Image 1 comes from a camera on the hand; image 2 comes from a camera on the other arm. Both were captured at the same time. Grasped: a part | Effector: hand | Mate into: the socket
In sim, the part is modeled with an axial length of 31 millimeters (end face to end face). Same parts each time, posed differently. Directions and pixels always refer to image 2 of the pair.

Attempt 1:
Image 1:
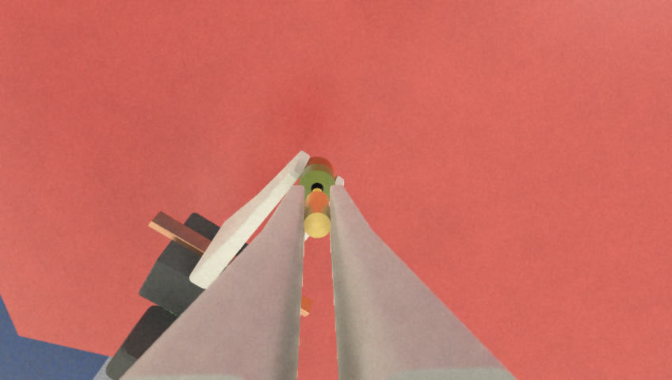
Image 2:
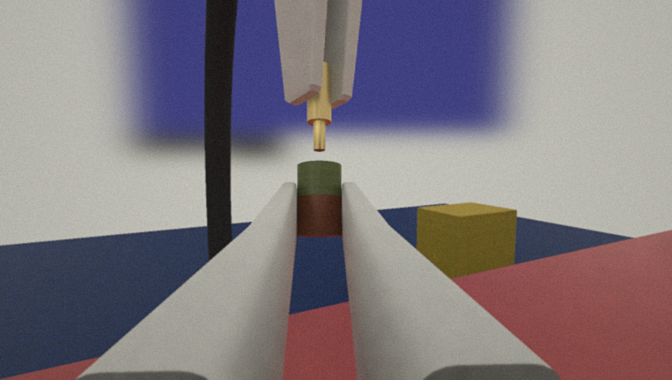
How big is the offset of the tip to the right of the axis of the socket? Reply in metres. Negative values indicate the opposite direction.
0.0000

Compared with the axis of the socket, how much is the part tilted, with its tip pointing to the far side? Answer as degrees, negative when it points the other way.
0

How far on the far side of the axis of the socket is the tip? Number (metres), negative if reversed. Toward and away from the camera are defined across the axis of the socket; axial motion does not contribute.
0.0000
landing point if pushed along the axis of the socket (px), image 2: (319, 165)

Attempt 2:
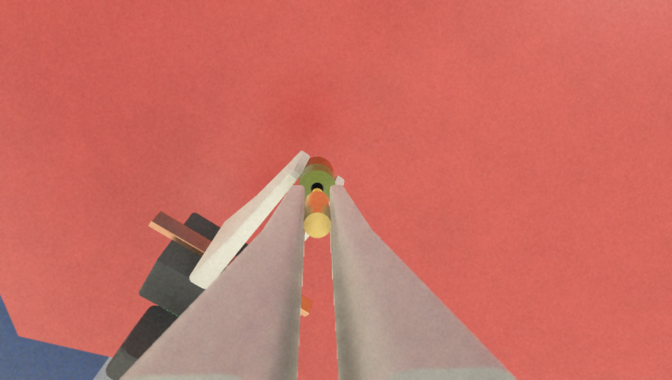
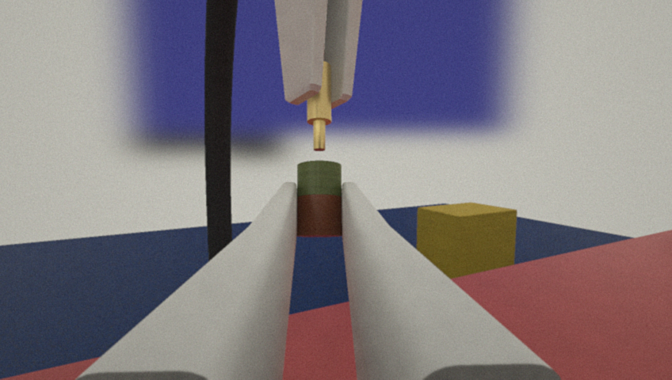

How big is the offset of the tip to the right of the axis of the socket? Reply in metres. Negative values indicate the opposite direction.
0.0000

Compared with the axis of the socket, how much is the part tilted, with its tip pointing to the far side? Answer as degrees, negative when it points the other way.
0

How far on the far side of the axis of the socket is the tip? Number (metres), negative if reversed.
0.0000
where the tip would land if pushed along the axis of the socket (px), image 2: (319, 165)

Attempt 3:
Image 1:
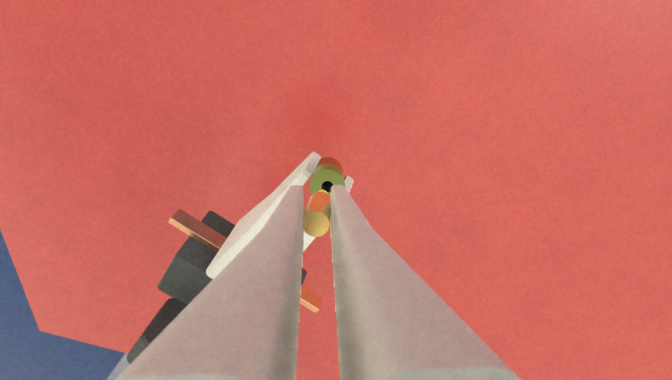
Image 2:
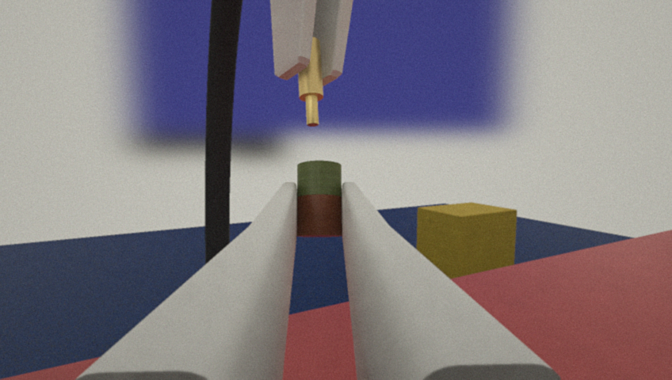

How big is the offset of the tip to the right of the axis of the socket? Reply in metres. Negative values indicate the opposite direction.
-0.0022

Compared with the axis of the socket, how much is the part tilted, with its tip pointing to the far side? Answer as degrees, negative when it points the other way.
1
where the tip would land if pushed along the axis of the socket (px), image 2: (312, 165)

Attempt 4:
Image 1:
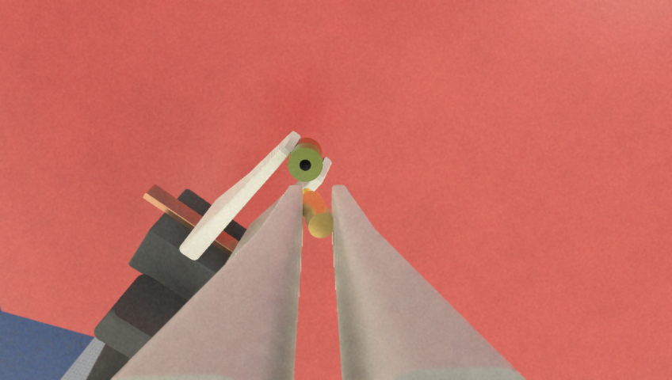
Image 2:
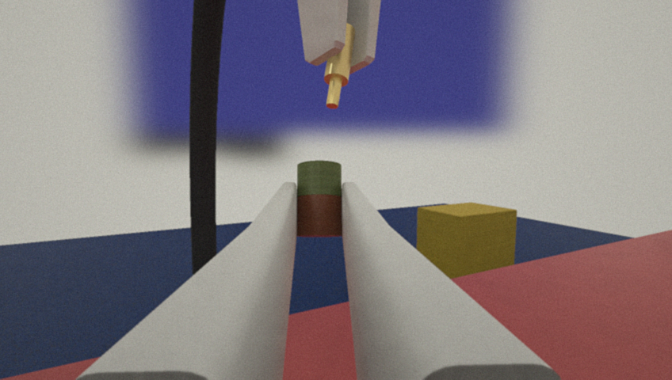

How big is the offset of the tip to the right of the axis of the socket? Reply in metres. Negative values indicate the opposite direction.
0.0045

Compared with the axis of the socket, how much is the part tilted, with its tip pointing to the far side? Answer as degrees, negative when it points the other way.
-6

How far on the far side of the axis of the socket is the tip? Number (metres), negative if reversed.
-0.0038
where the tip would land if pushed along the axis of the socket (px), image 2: (332, 163)

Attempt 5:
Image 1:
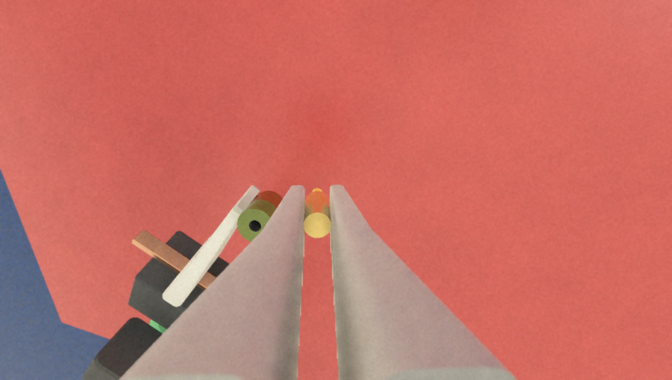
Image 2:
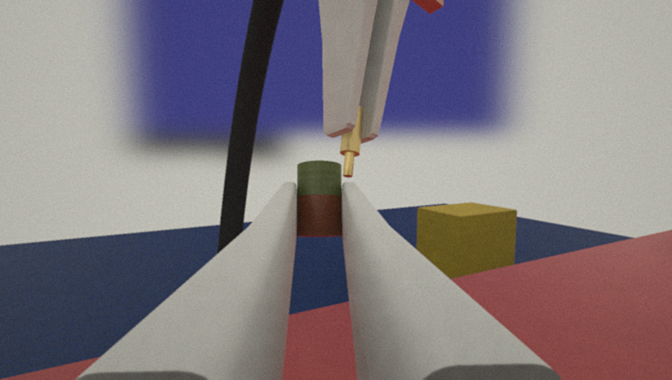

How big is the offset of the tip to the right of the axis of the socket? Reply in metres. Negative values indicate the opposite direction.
0.0107

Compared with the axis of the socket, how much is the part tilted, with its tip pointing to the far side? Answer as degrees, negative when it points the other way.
-4

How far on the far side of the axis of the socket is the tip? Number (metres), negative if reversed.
0.0288
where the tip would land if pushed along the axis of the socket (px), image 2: (347, 181)
